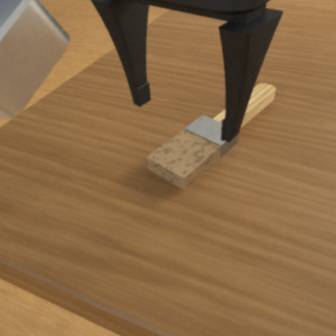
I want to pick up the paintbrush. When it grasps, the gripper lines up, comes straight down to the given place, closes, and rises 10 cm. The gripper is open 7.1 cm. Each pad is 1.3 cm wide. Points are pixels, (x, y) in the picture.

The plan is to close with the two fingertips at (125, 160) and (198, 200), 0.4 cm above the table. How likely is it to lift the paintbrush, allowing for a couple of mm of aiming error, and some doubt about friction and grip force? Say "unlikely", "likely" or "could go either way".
could go either way
